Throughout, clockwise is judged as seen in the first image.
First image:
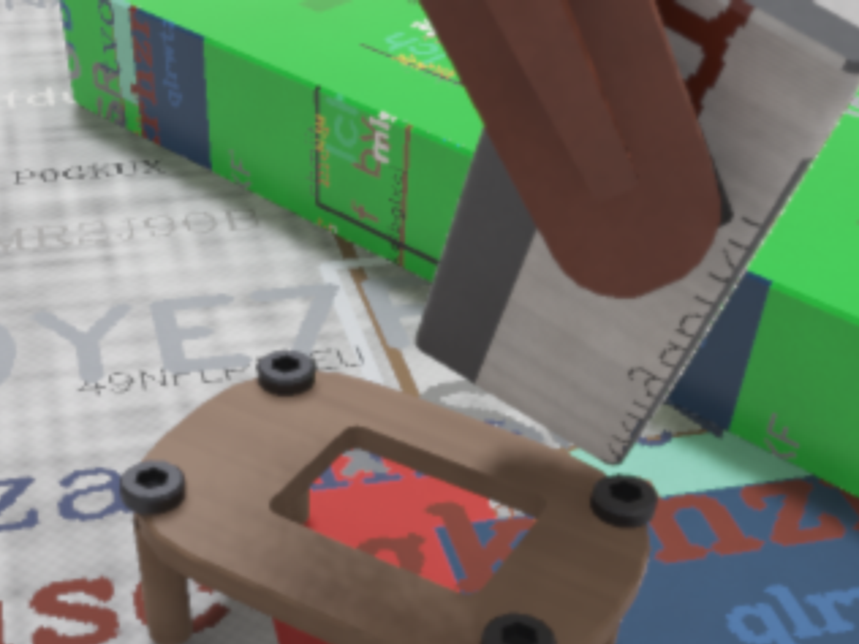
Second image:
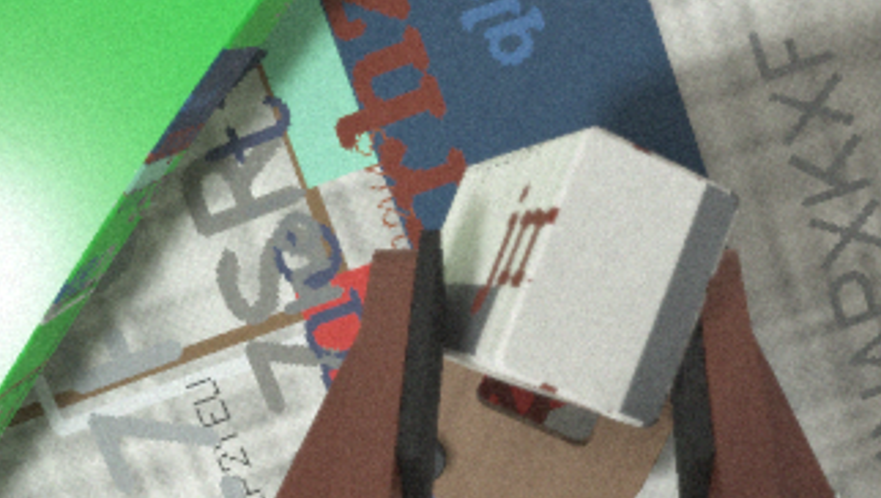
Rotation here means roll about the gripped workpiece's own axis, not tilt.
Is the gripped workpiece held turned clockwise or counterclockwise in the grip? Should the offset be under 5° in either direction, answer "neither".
clockwise
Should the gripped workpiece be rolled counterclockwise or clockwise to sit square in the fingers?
counterclockwise
